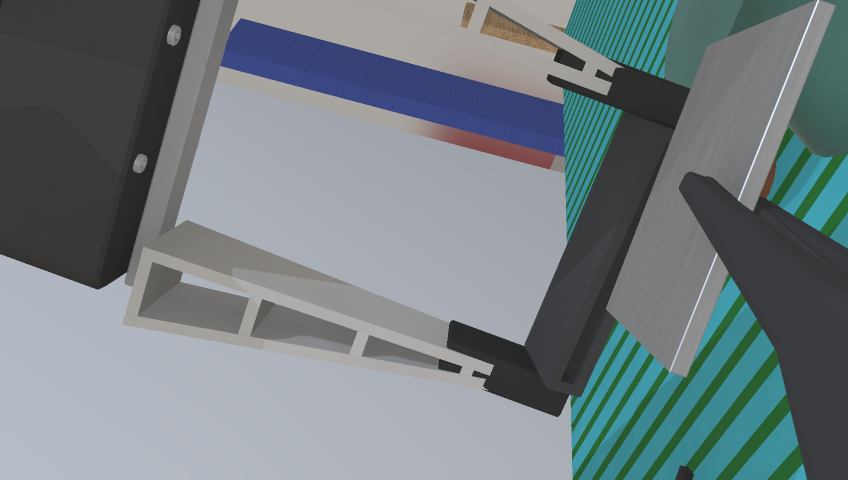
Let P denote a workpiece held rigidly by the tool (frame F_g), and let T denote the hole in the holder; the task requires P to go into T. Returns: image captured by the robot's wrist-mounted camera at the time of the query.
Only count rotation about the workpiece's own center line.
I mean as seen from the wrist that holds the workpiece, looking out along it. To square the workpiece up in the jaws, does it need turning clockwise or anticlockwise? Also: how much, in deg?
anticlockwise, 0.4 degrees

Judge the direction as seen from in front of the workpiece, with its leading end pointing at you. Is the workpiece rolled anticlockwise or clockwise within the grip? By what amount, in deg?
anticlockwise, 0.4 degrees

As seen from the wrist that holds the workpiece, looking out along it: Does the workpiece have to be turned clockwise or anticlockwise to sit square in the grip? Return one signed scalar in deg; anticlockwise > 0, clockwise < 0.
0.4
